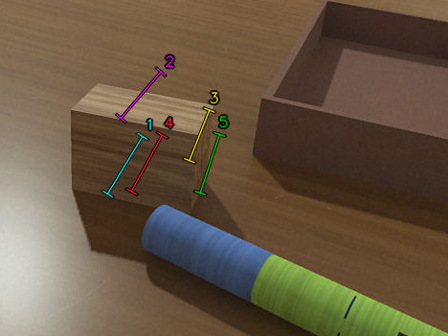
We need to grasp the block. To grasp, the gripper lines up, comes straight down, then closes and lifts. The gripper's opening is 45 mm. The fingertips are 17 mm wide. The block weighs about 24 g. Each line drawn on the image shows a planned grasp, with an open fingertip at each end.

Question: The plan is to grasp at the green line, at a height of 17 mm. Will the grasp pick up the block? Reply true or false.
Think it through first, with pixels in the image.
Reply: Open fingertips: (200, 193) and (219, 134)
Way in: clear.
The fingers overlap it by 17 mm from their tips.
Width at the pads: 25 mm
Once gripped, the pads press on it head-on.
Weight: about 24 g
Center of mass: (142, 147), 22 mm horizontally from the middle of where it's gripped
The pads can hold that.
Answer: true
